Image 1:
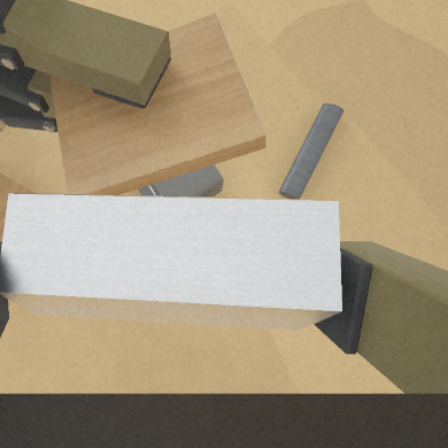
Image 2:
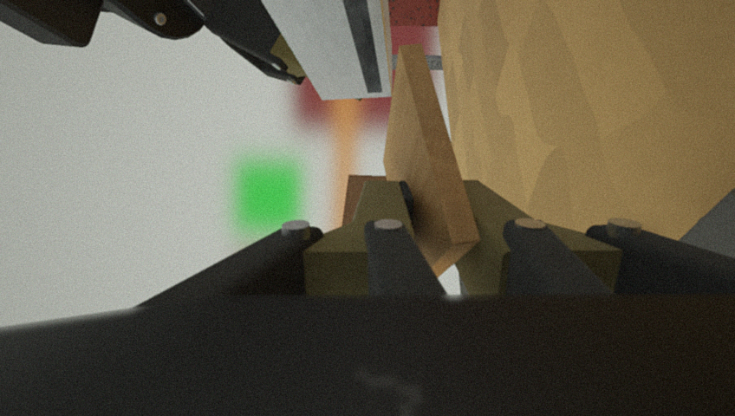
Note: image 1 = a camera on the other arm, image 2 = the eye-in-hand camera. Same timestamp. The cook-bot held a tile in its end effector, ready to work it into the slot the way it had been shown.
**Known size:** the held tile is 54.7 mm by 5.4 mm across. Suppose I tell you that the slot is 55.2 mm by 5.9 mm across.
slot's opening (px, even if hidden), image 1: [164, 231]
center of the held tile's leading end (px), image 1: [164, 174]
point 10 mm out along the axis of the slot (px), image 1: [166, 193]
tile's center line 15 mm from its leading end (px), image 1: [153, 133]
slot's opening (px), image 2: [367, 57]
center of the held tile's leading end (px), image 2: [397, 115]
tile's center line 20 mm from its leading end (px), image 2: [411, 172]
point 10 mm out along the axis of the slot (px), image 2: [367, 87]
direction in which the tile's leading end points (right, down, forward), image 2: [-0.17, -0.92, 0.36]
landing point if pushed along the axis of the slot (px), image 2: [396, 54]
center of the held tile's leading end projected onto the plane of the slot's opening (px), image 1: [161, 242]
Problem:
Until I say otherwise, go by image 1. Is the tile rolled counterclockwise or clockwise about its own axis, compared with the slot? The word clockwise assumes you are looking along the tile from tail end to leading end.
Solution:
clockwise
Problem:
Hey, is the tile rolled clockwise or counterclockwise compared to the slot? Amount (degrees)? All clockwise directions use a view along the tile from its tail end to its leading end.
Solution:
10° clockwise
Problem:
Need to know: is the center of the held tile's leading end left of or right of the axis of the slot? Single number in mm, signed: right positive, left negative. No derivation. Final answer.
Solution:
-0.7
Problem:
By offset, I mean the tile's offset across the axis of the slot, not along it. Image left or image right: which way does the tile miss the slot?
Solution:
Image left
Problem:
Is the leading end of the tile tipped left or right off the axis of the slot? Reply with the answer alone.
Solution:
right
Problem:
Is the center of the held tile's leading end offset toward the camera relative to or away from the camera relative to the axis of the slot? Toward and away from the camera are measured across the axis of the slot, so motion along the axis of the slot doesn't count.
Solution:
away
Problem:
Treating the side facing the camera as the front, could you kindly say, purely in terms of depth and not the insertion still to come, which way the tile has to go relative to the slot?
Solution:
Toward the front
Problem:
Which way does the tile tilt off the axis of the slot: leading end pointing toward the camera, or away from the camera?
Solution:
toward
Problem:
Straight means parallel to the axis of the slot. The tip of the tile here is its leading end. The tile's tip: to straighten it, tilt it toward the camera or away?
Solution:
Away, by 12°.
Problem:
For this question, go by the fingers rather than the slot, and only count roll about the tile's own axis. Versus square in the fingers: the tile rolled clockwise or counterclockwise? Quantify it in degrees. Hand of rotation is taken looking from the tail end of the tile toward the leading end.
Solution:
3° clockwise
